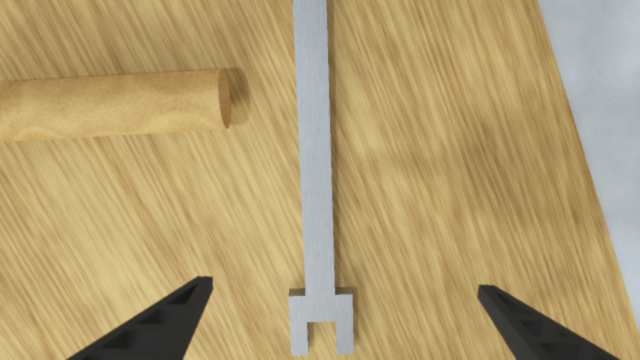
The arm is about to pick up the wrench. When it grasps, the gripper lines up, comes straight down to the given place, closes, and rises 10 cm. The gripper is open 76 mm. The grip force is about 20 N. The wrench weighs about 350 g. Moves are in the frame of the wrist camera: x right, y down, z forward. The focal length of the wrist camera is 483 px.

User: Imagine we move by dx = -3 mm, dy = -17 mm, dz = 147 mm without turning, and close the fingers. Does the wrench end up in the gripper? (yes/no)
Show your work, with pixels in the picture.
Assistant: Open fingertips: [263, 200] and [391, 204]
Their height above the table: 5 mm
Way in: clear.
The fingers overlap it by 5 mm from their tips.
Width at the pads: 18 mm
Once gripped, the pads press on it head-on.
Weight: about 350 g
Center of mass: [317, 204], 2 mm horizontally from the middle of where it's gripped
The pads can hold that.
Answer: yes

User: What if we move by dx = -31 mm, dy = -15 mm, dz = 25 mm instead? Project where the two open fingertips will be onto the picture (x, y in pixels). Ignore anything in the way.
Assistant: [135, 222] and [361, 229]

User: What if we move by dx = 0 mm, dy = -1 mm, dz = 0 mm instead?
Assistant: [213, 279] and [477, 287]

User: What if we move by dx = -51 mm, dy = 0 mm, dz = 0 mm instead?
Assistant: [35, 282] and [301, 290]
